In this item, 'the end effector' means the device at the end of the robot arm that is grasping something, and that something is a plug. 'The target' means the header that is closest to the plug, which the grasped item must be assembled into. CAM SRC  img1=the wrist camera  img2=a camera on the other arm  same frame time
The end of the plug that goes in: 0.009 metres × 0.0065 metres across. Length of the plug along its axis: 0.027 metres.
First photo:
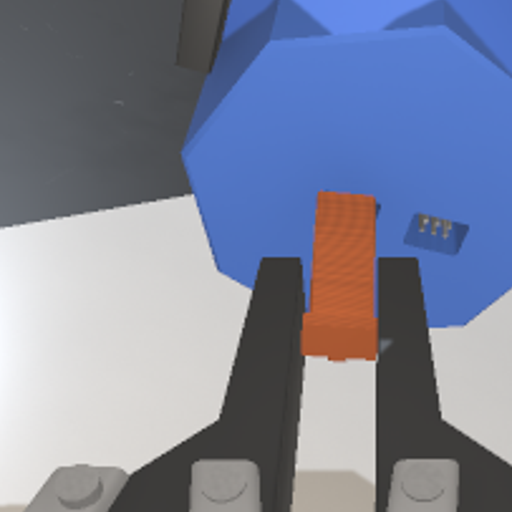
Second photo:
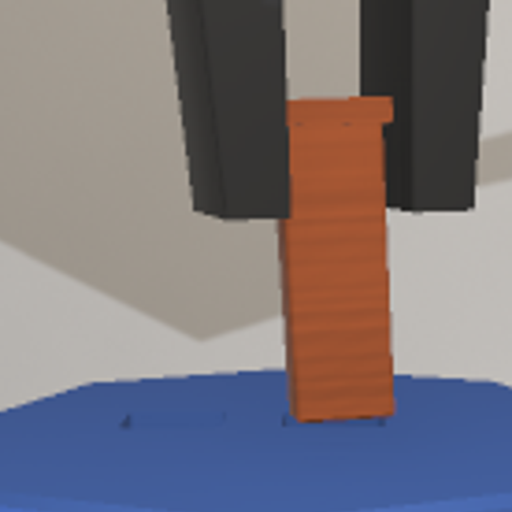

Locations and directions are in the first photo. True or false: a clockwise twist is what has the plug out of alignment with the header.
False

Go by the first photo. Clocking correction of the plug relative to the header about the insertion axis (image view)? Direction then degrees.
CW 9.3 deg

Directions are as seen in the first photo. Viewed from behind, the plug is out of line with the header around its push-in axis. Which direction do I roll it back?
Clockwise

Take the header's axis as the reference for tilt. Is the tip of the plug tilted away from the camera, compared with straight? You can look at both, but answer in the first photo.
No

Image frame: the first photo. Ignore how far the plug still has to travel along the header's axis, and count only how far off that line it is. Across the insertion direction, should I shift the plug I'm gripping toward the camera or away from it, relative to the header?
I should shift it away from the camera.

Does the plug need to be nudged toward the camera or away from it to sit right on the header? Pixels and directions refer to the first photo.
Away from it

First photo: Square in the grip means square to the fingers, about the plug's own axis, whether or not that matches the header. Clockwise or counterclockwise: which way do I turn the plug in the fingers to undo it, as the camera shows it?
counterclockwise

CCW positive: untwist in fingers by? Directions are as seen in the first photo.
+7.3°

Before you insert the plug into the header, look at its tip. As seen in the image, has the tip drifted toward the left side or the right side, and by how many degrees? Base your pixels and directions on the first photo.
The left side, 1.7 degrees

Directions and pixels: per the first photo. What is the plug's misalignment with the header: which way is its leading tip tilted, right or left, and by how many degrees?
Left, 1.7 degrees
